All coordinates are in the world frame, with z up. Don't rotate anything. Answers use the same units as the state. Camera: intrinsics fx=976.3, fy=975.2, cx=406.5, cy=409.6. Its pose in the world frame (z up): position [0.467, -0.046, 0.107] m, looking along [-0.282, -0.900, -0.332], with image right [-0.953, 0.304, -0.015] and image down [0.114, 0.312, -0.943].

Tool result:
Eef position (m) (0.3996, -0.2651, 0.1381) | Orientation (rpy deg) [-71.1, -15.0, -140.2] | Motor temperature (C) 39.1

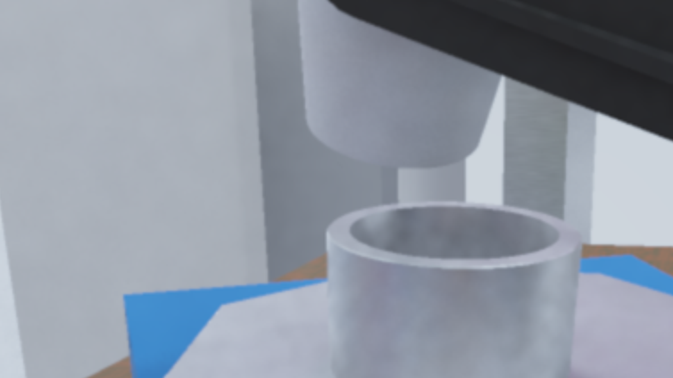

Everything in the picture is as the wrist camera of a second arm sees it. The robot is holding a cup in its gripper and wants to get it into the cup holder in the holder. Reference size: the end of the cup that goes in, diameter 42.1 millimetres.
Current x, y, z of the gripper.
(0.3996, -0.2651, 0.1381)
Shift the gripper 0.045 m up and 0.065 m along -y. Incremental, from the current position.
(0.0000, -0.0650, 0.0450)
